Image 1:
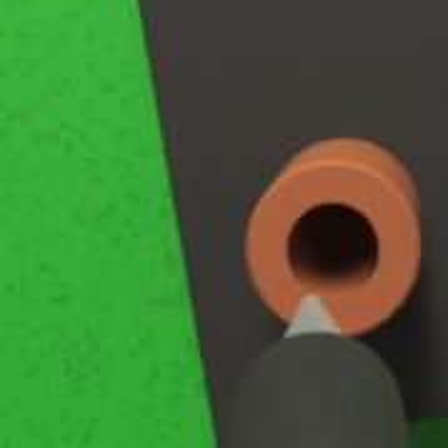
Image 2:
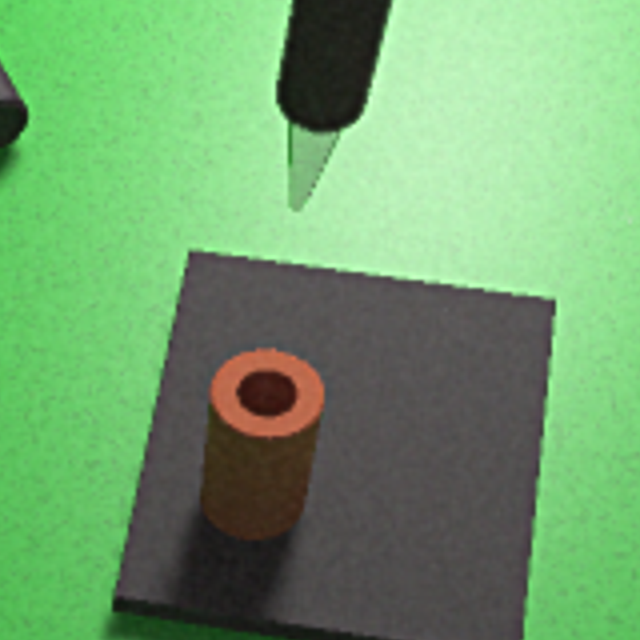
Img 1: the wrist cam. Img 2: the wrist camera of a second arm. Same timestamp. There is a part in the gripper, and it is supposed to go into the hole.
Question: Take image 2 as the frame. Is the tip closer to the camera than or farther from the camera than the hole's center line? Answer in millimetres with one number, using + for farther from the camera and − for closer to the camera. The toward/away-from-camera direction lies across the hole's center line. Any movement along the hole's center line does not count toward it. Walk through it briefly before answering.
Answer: Tip at [296, 207], hole at [267, 393]
Gap along the axis ≈ 37.8 mm
Pushed straight in, it lands at [271, 388]
Its miss has a component of 5.0 px farther from the camera
Scale that way ≈ 5.1 px/mm
Offset = 5.0 / 5.1 = 1.0 mm
Final answer: 1.0
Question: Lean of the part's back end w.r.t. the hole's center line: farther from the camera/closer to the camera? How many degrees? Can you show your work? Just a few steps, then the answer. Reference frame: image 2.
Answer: If it were straight, the part would be seen about 45° from end-on
It's seen about 36° from end-on
Its back end leans 45 - 36 = 9° closer to the camera, so its tip points farther from the camera
Final answer: Closer, 9°
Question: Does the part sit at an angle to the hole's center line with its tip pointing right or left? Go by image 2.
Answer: Left
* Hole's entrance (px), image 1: [333, 249]
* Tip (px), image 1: [311, 305]
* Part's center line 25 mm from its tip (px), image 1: [318, 428]
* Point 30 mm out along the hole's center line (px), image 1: [314, 302]
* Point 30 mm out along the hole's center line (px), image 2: [287, 253]
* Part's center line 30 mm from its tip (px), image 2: [330, 55]
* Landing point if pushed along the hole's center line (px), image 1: [335, 239]
